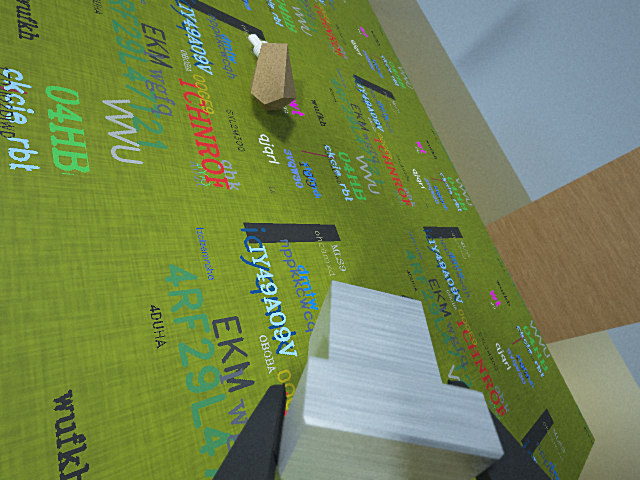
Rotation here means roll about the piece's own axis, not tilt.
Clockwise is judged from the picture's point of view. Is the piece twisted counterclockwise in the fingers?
no

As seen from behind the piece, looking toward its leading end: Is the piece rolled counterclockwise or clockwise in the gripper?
clockwise

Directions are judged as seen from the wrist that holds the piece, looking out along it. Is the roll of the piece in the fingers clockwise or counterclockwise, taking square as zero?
clockwise
